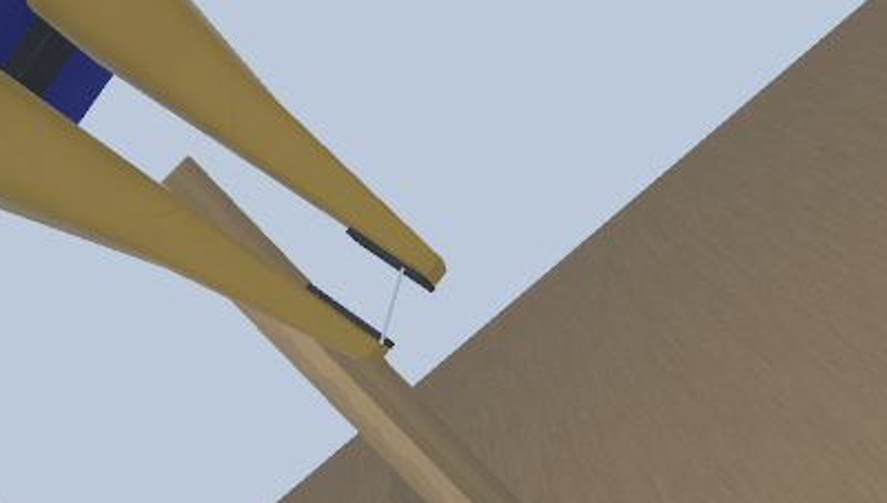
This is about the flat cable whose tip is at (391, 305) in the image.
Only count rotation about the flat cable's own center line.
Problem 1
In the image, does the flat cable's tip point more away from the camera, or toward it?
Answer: toward
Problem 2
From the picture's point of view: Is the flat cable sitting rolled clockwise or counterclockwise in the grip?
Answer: counterclockwise
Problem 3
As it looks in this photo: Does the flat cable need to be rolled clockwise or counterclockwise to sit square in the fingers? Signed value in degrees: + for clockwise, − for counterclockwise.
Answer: 20
